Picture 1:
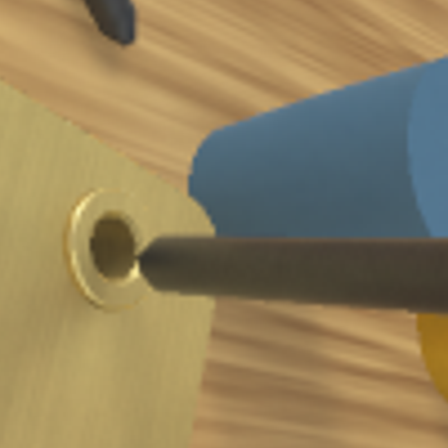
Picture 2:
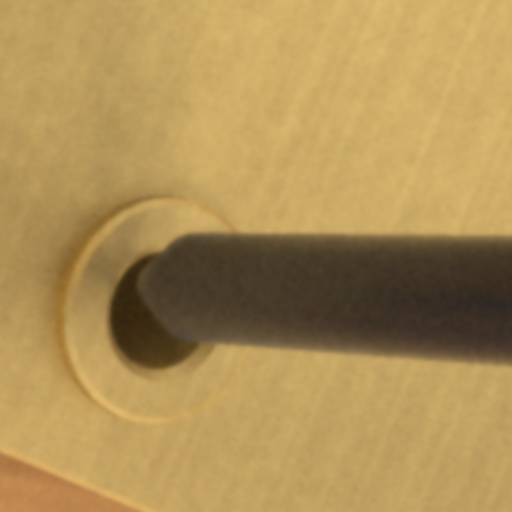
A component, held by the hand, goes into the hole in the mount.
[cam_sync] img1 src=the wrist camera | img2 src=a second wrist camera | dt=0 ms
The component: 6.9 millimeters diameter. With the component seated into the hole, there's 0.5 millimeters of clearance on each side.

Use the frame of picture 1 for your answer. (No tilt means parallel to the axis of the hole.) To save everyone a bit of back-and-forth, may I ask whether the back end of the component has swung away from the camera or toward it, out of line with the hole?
Toward
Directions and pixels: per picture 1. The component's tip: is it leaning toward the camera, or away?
away
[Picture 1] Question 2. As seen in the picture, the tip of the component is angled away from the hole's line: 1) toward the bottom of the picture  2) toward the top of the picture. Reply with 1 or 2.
2
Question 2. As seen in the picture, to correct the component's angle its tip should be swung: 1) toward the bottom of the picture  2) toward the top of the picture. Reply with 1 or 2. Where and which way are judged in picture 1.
1
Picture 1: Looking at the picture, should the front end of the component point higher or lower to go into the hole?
lower
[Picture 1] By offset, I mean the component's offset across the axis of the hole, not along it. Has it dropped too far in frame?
Yes
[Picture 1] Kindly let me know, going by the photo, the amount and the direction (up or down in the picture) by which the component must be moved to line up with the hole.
Up, 2.2 mm
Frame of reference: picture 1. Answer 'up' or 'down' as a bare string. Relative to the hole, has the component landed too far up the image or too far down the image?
down
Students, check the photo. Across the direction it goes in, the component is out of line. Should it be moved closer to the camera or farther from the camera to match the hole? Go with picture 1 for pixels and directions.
Closer
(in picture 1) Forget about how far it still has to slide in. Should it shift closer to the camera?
Yes
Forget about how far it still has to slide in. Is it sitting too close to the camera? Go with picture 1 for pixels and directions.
No
